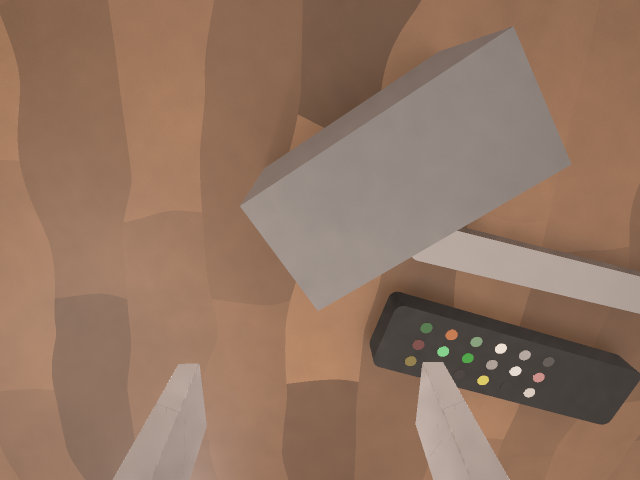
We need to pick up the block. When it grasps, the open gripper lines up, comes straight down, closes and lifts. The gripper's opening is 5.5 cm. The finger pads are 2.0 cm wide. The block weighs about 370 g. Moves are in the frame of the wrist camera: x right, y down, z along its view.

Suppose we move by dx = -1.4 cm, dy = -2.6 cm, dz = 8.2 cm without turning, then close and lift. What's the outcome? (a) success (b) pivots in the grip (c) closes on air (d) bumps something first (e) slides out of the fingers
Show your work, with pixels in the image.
Open fingertips: (223, 270) and (343, 269)
Their height above the table: 4.7 cm
Way in: a finger hits the block at (351, 277).
Answer: d

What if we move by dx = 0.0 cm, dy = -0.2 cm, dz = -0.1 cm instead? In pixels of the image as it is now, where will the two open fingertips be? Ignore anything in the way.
(202, 389) and (419, 387)

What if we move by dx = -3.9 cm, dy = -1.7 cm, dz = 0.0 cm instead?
(50, 328) and (267, 327)

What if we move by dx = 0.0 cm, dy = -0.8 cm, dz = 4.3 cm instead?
(238, 328) and (389, 327)

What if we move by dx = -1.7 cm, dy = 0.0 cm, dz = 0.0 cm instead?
(138, 396) and (354, 394)

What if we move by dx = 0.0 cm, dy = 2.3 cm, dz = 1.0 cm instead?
(213, 465) and (410, 462)

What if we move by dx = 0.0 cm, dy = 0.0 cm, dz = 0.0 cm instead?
(203, 396) and (418, 394)

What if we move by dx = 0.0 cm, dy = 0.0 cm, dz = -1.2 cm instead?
(187, 417) and (431, 414)
